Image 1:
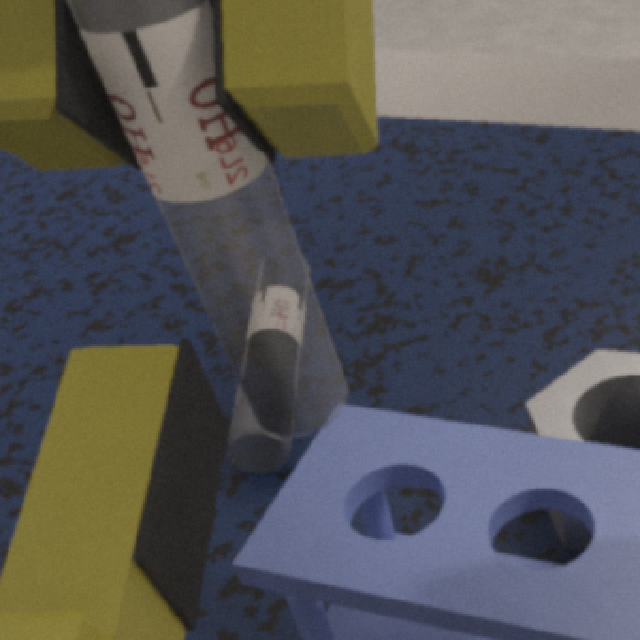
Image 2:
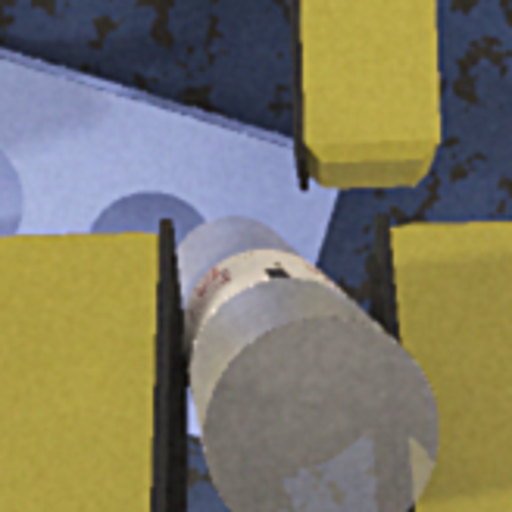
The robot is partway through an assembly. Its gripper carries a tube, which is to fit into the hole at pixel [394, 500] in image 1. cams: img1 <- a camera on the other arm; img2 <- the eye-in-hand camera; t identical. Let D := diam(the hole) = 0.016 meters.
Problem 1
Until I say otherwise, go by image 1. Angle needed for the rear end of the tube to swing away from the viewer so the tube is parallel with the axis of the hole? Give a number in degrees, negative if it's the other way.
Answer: 0
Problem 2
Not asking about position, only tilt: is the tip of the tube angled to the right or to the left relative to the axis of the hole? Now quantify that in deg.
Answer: Right, 4°
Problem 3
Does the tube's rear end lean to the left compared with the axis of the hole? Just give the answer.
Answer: Yes
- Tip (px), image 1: (303, 406)
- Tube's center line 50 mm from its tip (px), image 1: (166, 61)
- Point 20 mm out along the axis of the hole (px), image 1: (371, 405)
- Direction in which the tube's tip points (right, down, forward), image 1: [0.14, 0.73, 0.67]
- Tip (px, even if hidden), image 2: (232, 278)
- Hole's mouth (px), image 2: (150, 258)
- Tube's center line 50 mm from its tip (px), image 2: (279, 360)
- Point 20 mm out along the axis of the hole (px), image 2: (142, 283)
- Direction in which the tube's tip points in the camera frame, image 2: [-0.12, -0.15, 0.98]
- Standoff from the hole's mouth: 20.9 mm
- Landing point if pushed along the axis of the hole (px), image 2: (230, 253)
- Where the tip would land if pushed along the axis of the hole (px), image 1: (334, 506)
